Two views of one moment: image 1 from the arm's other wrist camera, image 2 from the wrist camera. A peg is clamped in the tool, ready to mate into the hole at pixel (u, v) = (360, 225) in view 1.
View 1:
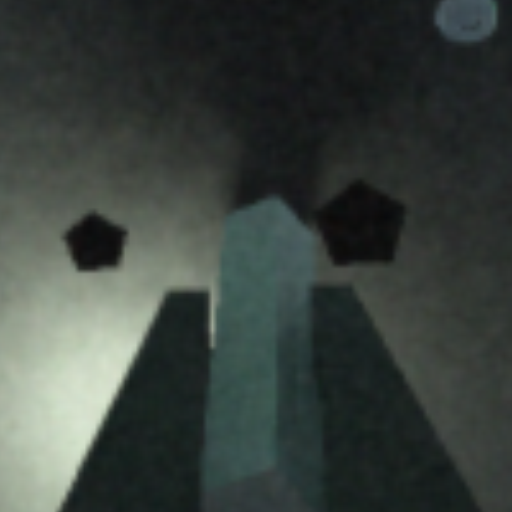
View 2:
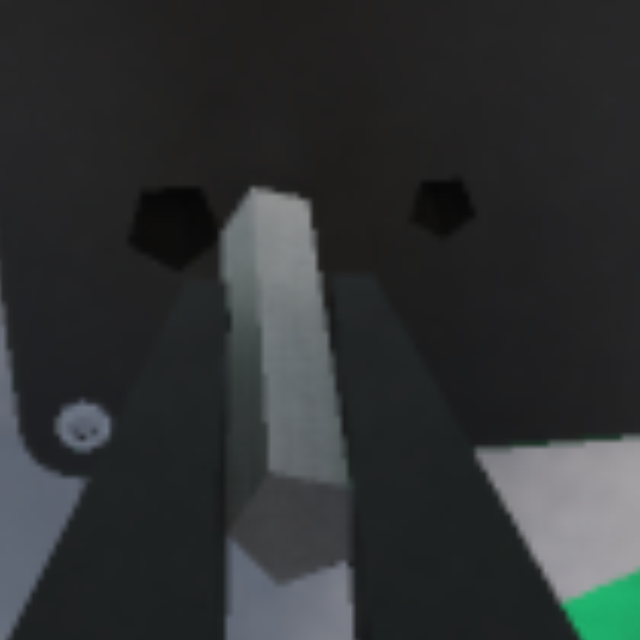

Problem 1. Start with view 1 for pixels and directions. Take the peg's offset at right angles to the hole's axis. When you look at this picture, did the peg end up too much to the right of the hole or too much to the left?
left

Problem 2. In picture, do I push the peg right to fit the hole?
Yes

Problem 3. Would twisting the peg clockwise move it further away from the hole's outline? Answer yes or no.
Yes

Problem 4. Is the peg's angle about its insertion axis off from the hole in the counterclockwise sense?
No.

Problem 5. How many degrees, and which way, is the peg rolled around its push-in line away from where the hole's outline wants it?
18° clockwise.
